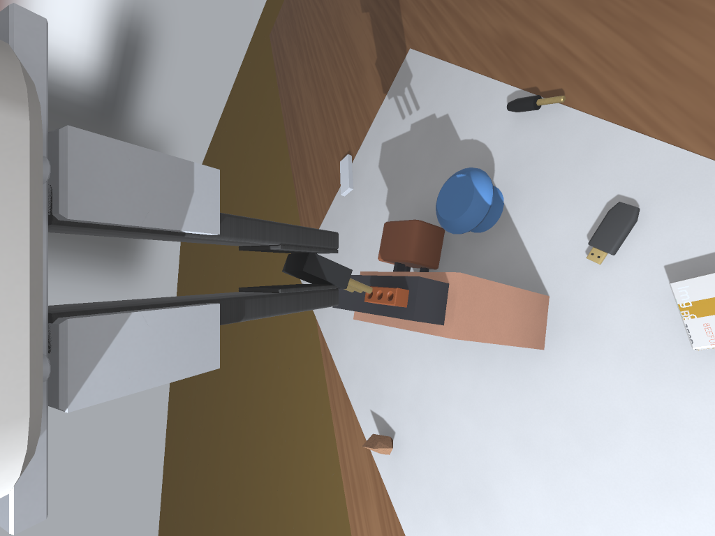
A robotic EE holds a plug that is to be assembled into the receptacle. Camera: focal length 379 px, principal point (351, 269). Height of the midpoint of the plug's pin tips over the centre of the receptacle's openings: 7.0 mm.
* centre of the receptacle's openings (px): (379, 295)
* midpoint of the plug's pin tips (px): (361, 290)
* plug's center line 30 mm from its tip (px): (308, 267)
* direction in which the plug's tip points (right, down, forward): [0.81, 0.36, 0.47]
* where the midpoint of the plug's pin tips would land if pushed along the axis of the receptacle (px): (372, 292)
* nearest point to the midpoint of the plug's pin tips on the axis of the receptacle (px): (368, 292)
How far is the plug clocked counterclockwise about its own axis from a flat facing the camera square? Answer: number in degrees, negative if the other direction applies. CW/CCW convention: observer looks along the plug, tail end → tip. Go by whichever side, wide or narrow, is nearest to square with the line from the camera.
10
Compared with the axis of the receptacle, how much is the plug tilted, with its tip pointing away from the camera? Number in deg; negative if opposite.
-4
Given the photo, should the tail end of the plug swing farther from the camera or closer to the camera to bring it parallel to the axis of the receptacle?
closer
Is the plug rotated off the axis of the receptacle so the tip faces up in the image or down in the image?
down
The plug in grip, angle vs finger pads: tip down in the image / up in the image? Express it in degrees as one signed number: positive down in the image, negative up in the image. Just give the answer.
21
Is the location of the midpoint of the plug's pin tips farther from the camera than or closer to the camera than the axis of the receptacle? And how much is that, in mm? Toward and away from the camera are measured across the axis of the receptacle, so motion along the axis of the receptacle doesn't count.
farther, 5.8 mm
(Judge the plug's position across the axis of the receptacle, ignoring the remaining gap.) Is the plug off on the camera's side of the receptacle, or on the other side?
the other side
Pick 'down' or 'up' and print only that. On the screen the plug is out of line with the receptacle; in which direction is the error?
up
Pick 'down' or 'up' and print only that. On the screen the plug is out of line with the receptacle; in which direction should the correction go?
down
